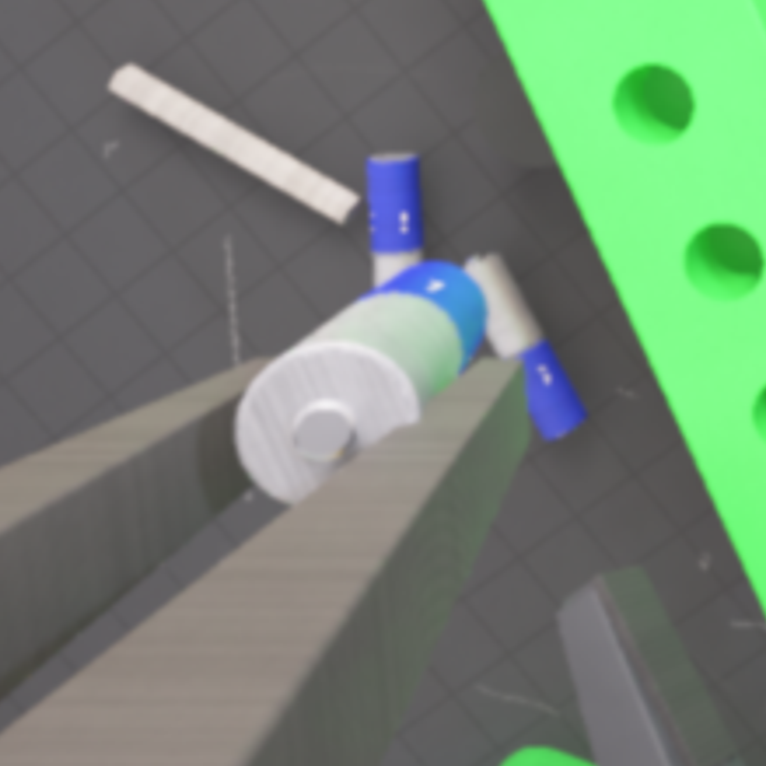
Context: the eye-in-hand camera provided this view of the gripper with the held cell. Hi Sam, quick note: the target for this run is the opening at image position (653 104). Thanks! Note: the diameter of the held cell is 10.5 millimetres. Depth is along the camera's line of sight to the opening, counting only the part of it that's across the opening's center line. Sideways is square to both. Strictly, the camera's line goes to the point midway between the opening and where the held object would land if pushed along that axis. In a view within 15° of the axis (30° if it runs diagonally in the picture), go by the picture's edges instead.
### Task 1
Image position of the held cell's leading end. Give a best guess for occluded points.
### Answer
(431, 315)

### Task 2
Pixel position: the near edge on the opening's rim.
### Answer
(689, 84)

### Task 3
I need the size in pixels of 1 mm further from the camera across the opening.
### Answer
6.6

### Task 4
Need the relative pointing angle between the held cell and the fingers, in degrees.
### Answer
20

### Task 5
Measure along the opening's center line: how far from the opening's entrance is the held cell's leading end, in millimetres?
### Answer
66.1 mm

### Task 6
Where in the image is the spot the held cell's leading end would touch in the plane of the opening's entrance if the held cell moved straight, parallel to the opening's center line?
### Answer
(642, 182)

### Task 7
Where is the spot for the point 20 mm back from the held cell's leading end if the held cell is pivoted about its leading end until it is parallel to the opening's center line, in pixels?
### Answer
(313, 390)

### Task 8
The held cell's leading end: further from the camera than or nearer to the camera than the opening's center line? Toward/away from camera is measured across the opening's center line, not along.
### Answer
Further

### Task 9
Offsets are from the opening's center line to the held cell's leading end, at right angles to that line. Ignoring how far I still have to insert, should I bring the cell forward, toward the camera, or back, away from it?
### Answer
I should bring it forward.

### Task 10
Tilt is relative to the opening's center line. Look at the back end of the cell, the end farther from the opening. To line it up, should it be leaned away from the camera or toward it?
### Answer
Away

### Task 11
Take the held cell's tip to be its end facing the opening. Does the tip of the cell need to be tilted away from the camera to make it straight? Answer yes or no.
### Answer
no
